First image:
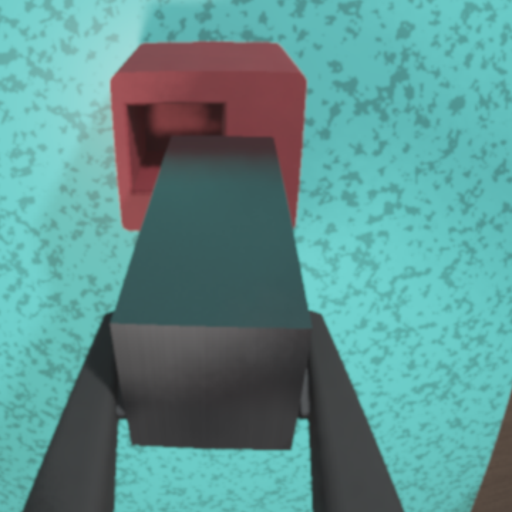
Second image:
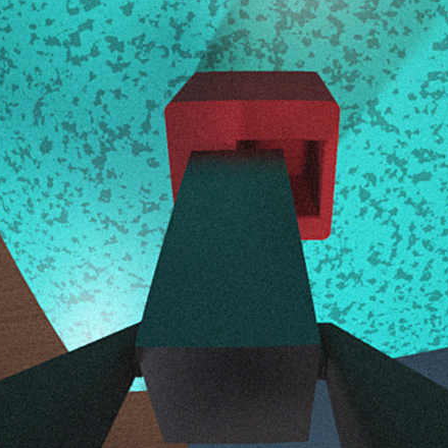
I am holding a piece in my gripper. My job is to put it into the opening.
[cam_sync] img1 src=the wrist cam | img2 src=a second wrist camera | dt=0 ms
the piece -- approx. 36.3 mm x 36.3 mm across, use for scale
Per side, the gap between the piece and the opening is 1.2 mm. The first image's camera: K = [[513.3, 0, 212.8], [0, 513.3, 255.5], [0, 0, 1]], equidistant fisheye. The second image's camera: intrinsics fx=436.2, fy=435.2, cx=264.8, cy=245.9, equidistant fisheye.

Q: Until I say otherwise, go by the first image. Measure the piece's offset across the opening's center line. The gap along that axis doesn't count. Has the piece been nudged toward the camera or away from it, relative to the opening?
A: Away from it
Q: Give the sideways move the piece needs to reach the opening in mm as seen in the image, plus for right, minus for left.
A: -18.7 mm
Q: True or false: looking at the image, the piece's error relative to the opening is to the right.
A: True
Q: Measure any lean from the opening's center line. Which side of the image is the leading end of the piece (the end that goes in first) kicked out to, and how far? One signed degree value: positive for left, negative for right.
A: -2°
